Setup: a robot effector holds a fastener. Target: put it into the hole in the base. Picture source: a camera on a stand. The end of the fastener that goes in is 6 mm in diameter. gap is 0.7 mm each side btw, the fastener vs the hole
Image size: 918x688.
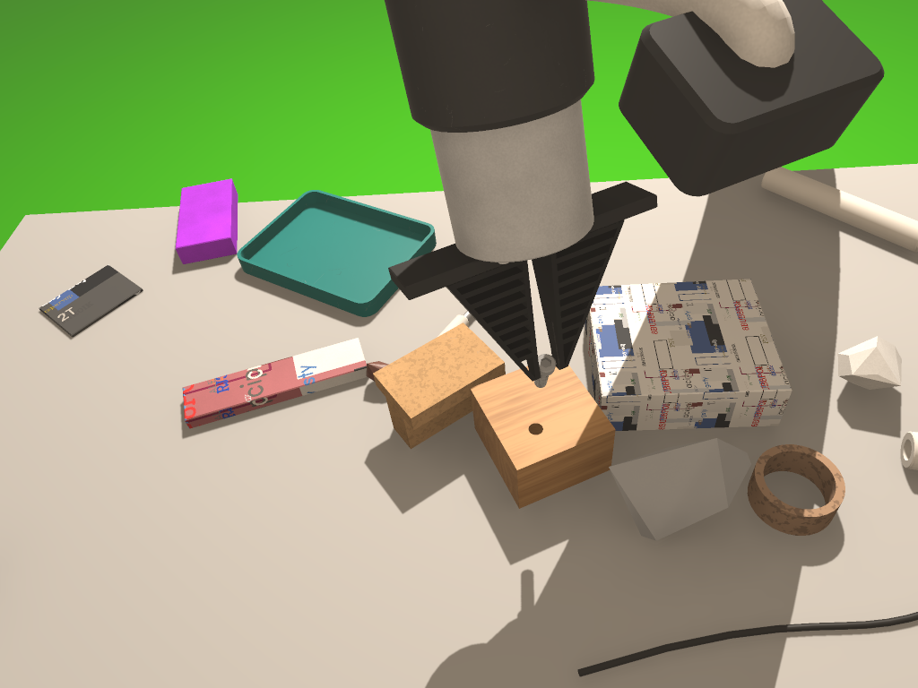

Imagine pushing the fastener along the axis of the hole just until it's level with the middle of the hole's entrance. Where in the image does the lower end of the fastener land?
[540, 426]
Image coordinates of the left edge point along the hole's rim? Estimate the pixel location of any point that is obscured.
[528, 429]
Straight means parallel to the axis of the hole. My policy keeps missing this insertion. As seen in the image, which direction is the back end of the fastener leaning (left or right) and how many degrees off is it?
Right, 7 degrees
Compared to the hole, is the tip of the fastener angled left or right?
Left.
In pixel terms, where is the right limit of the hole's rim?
[543, 429]
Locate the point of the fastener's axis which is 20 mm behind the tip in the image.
[545, 364]
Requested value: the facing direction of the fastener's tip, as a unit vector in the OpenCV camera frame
[-0.01, 0.45, 0.89]
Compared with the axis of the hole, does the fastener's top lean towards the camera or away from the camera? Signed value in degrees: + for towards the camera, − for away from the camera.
16
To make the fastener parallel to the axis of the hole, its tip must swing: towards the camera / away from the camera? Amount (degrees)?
towards, 16°
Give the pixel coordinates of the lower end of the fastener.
[540, 382]
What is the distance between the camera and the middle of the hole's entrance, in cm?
37.7 cm
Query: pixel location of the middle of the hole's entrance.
[535, 429]
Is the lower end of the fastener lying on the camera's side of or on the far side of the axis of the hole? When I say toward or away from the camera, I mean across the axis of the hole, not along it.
far side
